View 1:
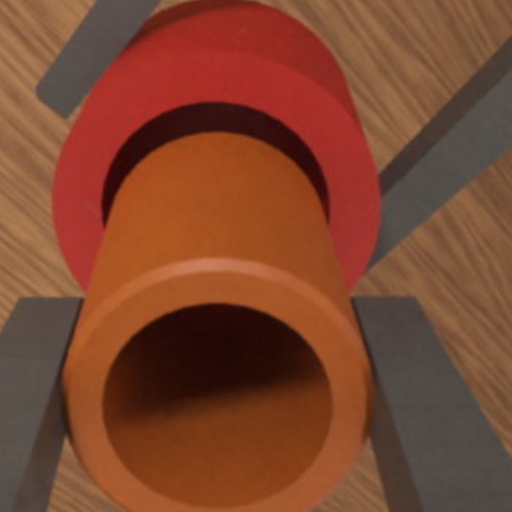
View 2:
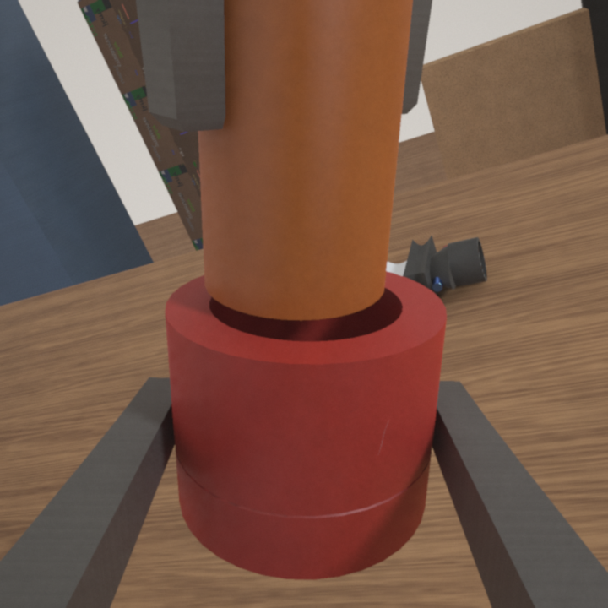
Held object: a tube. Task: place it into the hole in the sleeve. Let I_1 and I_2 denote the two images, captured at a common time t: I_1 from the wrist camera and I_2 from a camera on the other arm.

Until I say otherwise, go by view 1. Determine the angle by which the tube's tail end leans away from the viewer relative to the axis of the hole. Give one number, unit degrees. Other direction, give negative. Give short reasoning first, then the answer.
If it were straight, the tube would be seen about 24° from end-on
It's seen about 21° from end-on
Its tail end leans 24 - 21 = 3° toward the viewer, so its tip points away from the viewer
So: -3

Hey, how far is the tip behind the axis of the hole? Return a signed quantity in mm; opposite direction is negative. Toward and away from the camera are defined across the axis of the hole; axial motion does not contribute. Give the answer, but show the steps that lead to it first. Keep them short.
View 1: tip at [216, 237], hole at [215, 211]
View 2: tip at [295, 279], hole at [305, 301]
Let g be the gap along the axis, d the offset away from view 1's camera, and s the offset to the right in view 1
s ≈ 0.5 mm
In view 1 it looks 3.6 mm out along the axis: 0.39 g + 0.92 d = 3.6
In view 2 it looks 3.5 mm out along the axis: 0.93 g + 0.29 d - 0.21 s = 3.5
Solving: g = 3.1 mm, d = 2.6 mm
So: 2.6

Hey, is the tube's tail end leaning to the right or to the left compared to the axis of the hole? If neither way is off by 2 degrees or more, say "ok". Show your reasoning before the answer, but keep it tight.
Tip at [216, 237]
30 mm back along its center line: [217, 335]
If it were straight, that would be at [209, 351]
The difference has a component of 6.8 px to the right
At about 9.17 px/mm, that's 6.8 / 9.17 = 0.7 mm
Its tail end leans asin(0.7 / 30) = 1° that way, so its tip points to the left
So: ok
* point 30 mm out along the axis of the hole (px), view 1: [207, 316]
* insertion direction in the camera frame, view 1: [0.04, -0.34, 0.94]
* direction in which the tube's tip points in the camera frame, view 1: [0.01, -0.28, 0.96]
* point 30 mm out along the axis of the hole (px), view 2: [309, 111]
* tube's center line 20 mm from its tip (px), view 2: [298, 159]
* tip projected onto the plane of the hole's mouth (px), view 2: [294, 296]
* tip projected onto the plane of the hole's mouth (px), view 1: [217, 228]
